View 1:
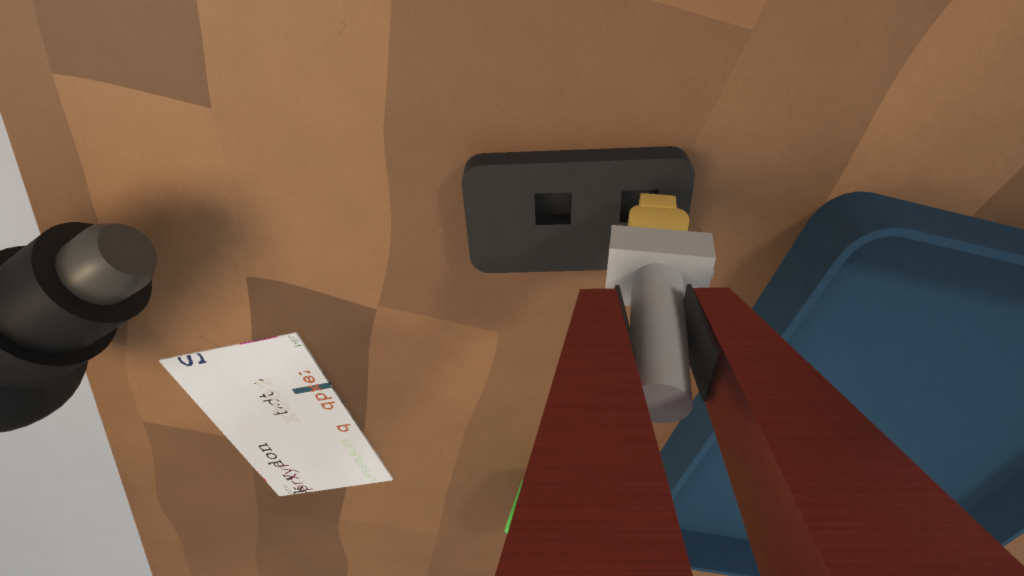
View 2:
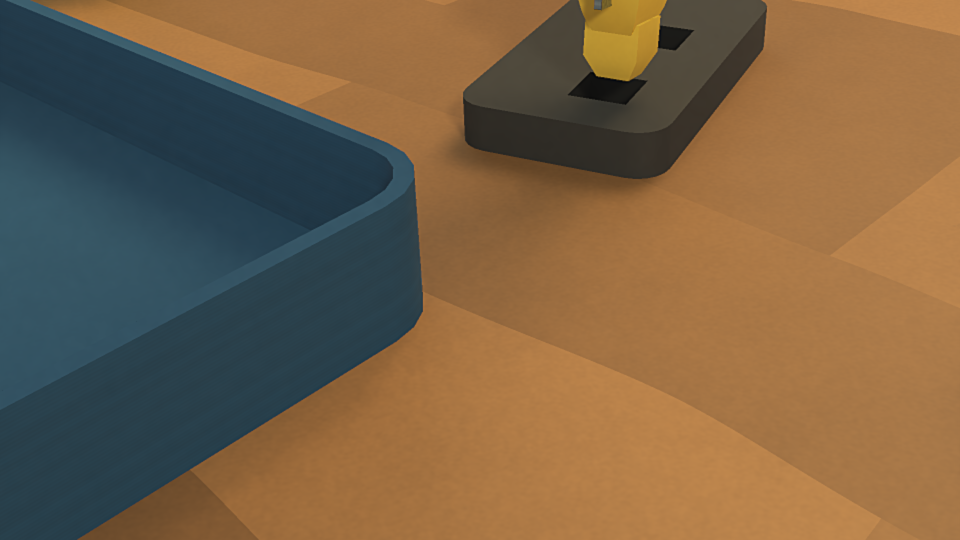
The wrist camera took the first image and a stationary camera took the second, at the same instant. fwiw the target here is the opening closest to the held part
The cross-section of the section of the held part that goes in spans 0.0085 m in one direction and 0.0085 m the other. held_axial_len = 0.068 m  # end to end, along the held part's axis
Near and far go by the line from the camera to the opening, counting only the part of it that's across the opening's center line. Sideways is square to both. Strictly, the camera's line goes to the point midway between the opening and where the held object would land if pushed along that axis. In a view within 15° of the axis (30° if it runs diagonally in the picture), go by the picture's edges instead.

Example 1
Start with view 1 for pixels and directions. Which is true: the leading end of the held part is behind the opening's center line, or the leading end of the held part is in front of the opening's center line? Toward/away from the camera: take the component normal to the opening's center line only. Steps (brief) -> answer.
View 1: tip at [655, 203], opening at [638, 206]
View 2: tip at [618, 74], opening at [607, 87]
Let g be the gap along the axis, d the offset away from view 1's camera, and s the offset to the right in view 1
s ≈ 4.2 mm
In view 1 it looks 0.5 mm out along the axis: 0.51 g + 0.86 d - 0.02 s = 0.5
In view 2 it looks 2.0 mm out along the axis: 0.91 g - 0.41 s = 2.0
Solving: g = 4.1 mm, d = -1.7 mm
Answer: in front
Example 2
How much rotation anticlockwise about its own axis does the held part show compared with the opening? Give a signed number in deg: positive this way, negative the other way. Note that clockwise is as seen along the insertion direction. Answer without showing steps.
-2
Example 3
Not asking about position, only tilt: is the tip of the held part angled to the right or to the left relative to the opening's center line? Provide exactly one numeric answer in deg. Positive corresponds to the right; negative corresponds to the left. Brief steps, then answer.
Tip at [655, 203]
50 mm back along its center line: [658, 333]
If it were straight, that would be at [702, 333]
The difference has a component of 41.6 px to the left
At about 5.49 px/mm, that's 41.6 / 5.49 = 7.6 mm
Its back end leans asin(7.6 / 50) = 9° that way, so its tip points to the right
Answer: 9
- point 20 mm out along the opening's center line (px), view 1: [651, 247]
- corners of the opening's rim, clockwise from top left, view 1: [621, 190], [659, 189], [655, 221], [619, 222]
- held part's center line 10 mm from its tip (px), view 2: [623, 9]
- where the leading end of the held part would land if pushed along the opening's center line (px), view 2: [618, 99]
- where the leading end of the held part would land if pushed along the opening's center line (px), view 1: [652, 195]
